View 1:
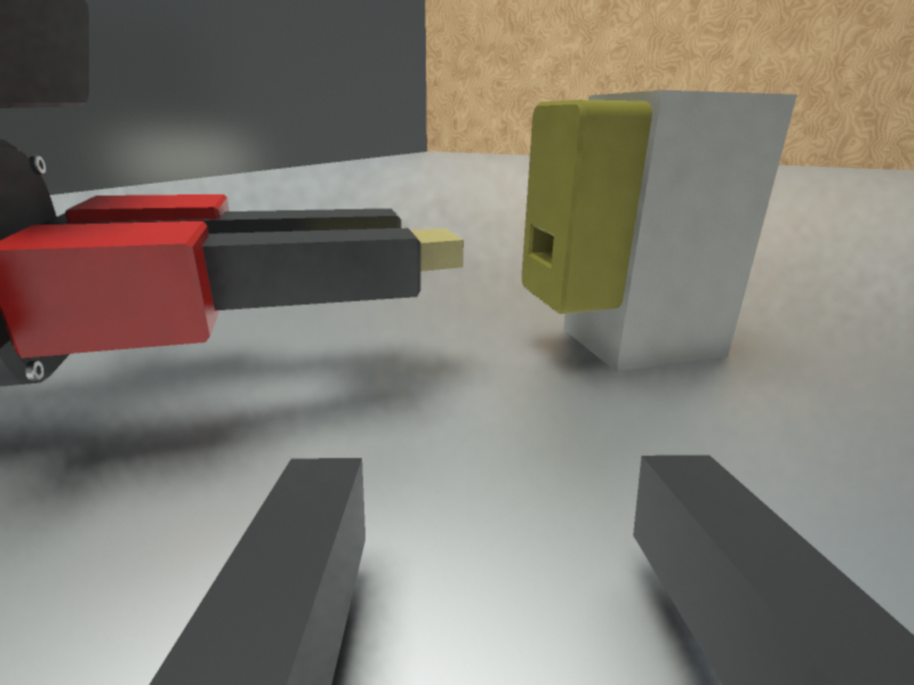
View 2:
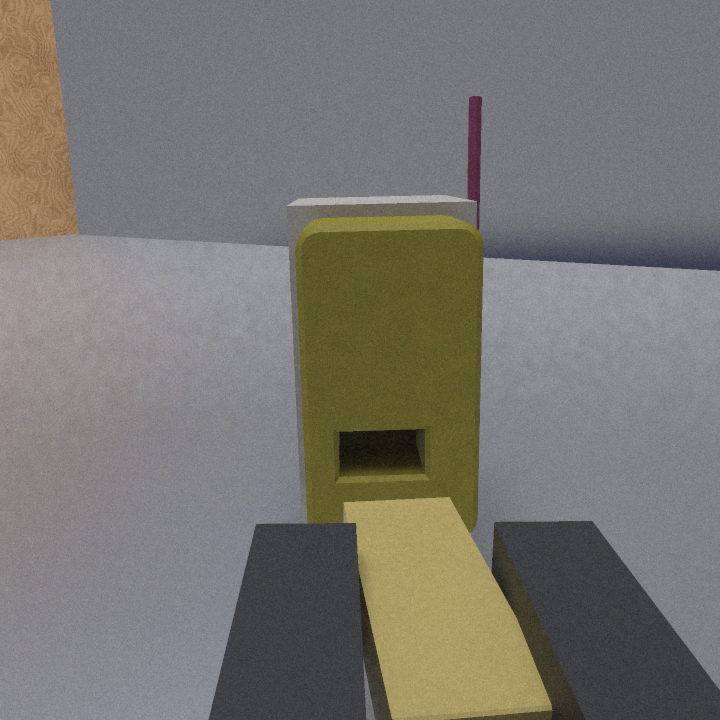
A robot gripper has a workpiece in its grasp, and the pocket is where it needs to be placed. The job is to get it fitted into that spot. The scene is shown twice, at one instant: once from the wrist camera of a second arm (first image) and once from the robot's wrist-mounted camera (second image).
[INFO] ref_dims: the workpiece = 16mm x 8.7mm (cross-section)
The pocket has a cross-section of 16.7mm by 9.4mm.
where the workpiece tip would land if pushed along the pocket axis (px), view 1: (541, 242)
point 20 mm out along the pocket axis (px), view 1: (484, 248)
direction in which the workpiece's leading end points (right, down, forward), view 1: [0.93, -0.14, 0.34]
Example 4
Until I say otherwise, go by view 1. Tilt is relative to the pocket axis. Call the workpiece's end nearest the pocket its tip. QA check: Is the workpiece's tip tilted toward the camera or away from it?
The tip is tilted 5° away from the camera.
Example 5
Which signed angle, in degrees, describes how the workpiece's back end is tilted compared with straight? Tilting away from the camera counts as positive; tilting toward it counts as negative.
-5°
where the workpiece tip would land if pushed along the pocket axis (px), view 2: (383, 449)
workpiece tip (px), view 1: (454, 247)
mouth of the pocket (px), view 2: (382, 454)
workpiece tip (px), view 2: (396, 525)
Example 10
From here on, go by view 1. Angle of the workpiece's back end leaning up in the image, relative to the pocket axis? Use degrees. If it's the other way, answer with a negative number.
-1
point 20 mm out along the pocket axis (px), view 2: (389, 501)
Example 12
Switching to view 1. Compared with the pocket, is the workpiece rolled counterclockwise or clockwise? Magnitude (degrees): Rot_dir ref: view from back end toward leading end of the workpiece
clockwise, 2 deg
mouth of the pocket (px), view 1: (540, 245)
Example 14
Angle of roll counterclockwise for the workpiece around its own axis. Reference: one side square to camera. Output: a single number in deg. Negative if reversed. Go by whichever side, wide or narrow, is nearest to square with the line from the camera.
-16
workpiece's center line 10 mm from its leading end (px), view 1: (424, 249)
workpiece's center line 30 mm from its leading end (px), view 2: (442, 654)
